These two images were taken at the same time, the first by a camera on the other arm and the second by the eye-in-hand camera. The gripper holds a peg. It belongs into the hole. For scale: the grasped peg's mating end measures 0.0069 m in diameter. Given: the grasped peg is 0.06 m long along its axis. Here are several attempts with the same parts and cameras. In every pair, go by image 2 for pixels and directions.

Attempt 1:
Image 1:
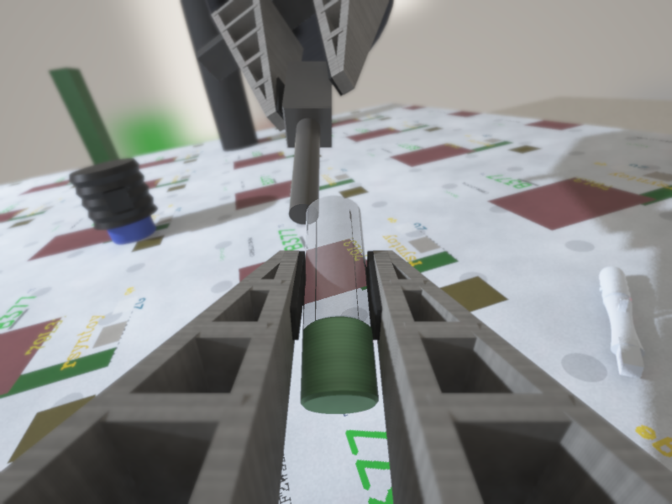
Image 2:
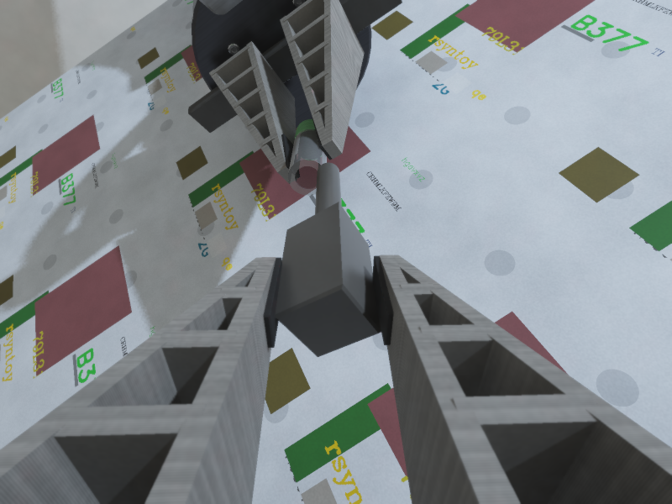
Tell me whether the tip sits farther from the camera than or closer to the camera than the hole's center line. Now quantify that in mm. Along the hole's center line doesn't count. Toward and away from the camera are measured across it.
3 mm closer

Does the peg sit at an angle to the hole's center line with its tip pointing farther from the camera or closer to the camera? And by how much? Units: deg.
0°

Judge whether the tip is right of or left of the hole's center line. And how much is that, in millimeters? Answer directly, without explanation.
6 mm right
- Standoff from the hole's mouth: 2 mm

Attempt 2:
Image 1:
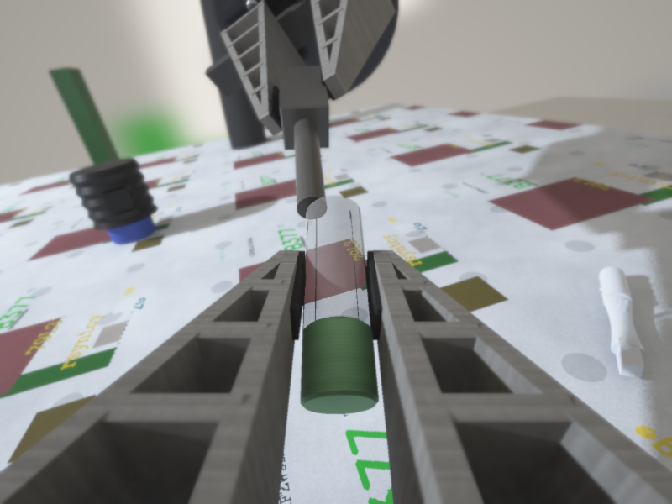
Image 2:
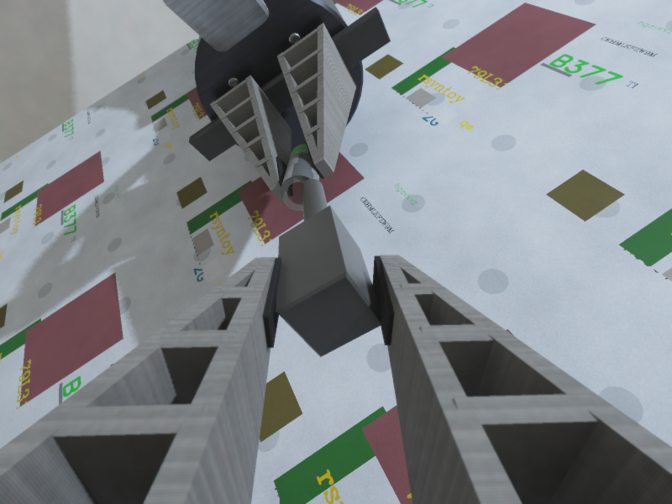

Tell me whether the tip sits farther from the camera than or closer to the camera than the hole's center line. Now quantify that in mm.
3 mm closer

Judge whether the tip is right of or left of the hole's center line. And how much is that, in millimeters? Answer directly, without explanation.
4 mm right
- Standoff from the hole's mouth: 2 mm

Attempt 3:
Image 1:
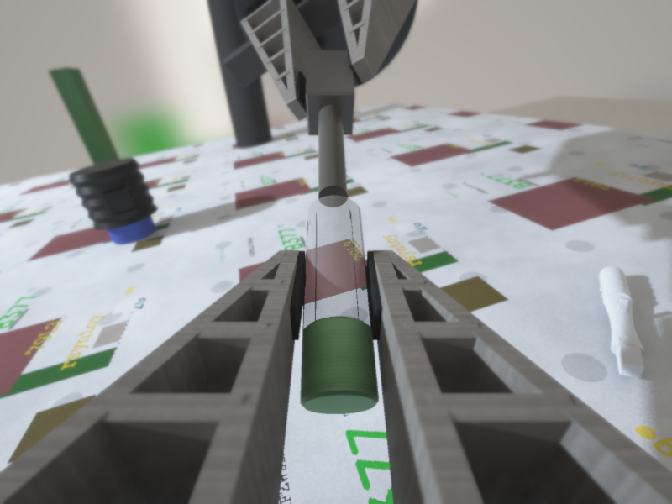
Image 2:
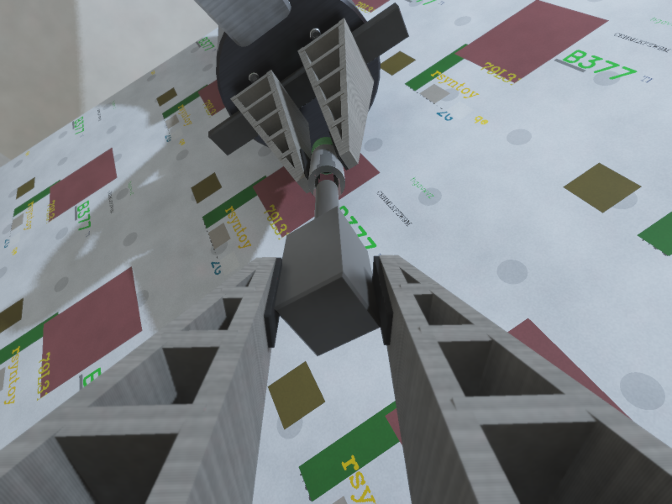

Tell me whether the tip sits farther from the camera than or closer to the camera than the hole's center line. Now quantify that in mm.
0 mm

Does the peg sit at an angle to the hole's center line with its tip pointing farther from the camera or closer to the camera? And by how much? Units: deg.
0°

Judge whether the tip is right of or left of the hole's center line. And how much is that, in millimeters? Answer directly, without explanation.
0 mm
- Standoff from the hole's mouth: 6 mm

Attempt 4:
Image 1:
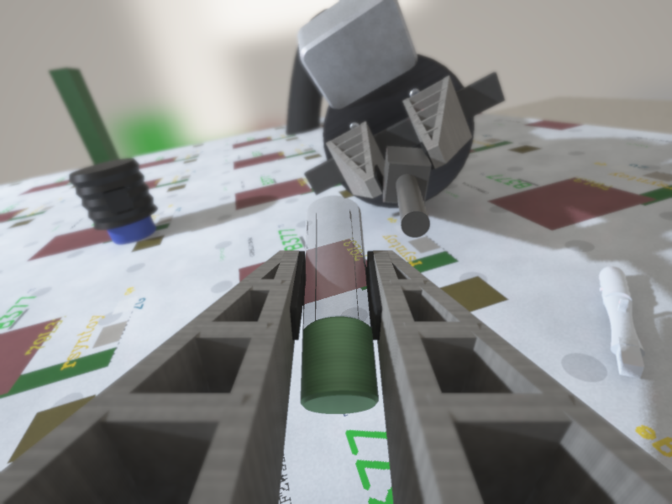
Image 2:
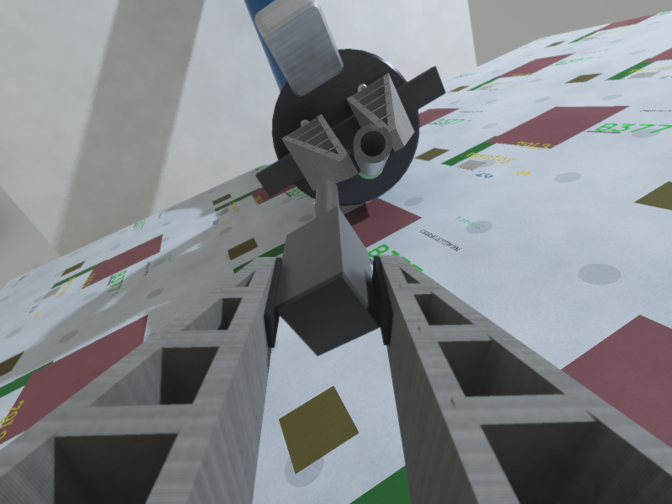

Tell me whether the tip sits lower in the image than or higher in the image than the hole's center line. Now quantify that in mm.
15 mm lower

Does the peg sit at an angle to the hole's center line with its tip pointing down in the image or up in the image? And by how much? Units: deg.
26° up

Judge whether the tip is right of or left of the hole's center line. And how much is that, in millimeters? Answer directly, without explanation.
14 mm left
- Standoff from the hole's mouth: 2 mm
